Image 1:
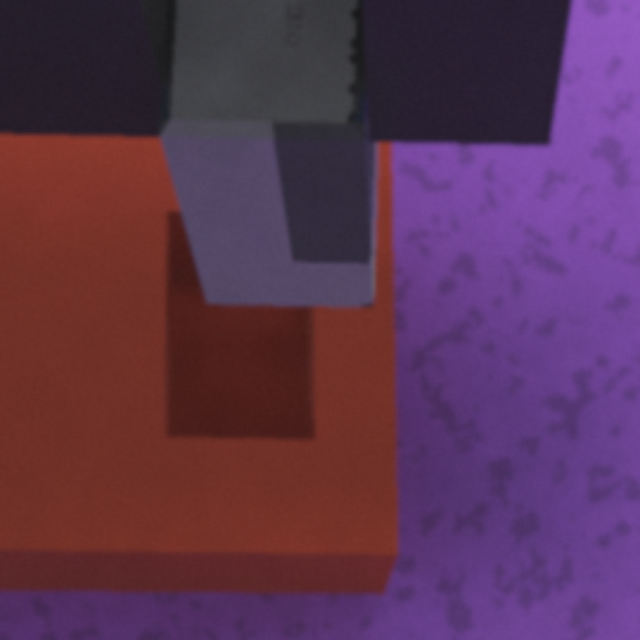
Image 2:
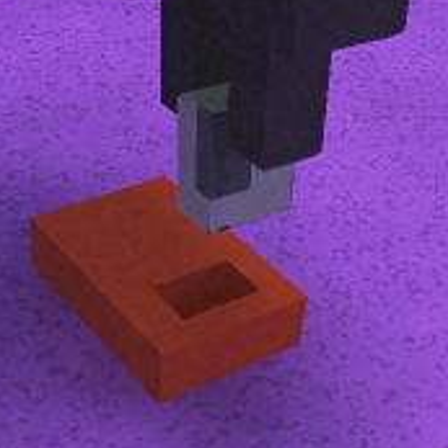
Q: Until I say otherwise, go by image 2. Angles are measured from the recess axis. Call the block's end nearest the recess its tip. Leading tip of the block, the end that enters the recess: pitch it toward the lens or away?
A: Away

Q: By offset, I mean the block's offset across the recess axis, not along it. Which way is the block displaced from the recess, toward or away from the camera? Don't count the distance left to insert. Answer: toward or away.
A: toward

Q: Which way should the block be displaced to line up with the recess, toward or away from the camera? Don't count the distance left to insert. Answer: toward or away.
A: away

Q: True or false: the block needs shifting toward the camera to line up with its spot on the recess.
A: False

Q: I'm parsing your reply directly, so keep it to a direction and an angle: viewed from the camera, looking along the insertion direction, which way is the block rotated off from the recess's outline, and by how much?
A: clockwise 2°

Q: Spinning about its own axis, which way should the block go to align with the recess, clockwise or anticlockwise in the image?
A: It should go anticlockwise.

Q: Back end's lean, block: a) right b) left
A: b

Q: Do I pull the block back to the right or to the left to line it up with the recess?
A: left
